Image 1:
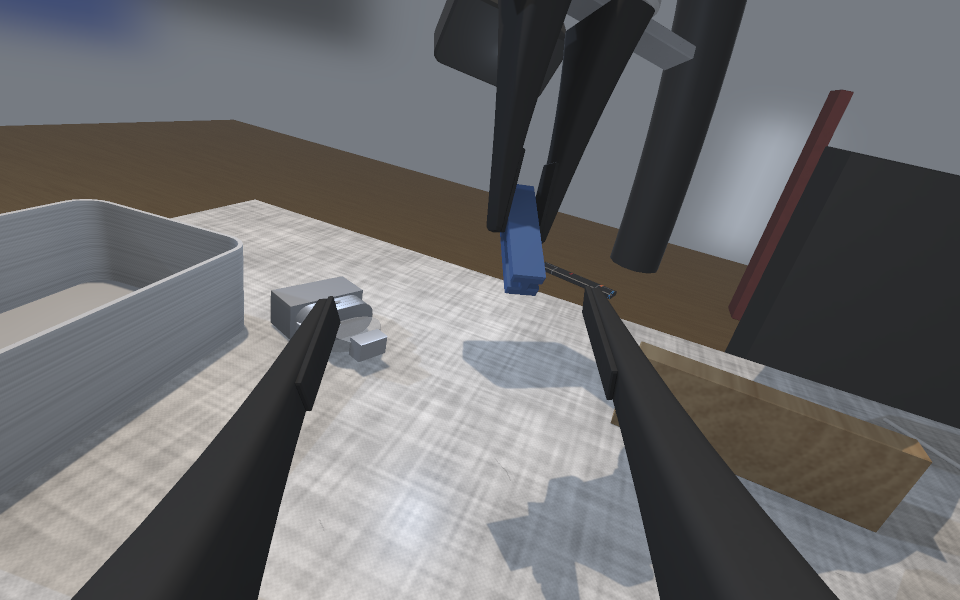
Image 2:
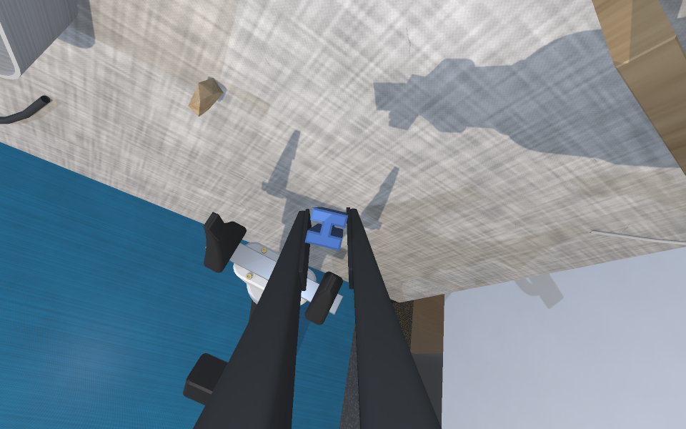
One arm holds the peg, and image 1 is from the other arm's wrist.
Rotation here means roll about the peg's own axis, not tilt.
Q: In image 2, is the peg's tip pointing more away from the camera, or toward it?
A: away
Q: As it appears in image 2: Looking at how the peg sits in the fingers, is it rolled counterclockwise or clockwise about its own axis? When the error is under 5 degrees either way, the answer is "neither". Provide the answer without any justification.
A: clockwise
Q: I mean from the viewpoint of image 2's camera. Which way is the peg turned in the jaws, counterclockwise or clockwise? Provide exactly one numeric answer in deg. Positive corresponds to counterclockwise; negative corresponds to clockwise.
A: -16
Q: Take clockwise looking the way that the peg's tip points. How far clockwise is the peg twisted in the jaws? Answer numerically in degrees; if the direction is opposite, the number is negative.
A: 16
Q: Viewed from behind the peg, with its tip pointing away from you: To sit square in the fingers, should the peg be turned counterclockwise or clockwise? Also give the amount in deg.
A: counterclockwise, 16 degrees
